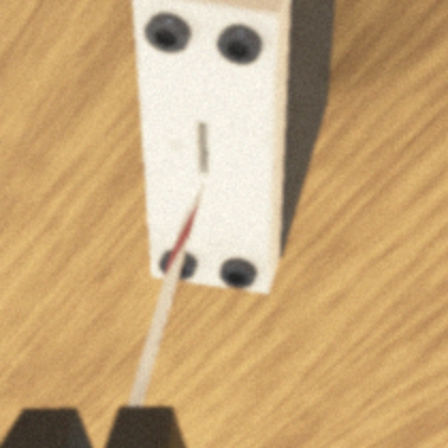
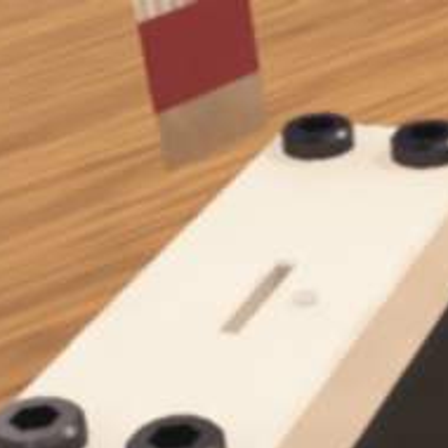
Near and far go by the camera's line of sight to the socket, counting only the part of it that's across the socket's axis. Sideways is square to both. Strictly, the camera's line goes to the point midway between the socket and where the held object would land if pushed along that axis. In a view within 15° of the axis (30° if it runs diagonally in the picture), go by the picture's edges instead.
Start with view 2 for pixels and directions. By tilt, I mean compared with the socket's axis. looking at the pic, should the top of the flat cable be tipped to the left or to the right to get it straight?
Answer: right

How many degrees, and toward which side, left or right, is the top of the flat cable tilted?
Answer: 2.2 degrees, left

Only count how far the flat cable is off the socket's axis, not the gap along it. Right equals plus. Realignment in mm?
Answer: 1.4 mm

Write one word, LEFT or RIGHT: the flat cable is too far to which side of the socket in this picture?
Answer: LEFT

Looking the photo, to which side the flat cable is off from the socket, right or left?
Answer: Left

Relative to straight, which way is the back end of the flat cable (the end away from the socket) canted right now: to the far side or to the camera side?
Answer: Far side

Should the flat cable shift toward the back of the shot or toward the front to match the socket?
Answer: Toward the front

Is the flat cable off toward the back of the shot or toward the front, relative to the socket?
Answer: Toward the back
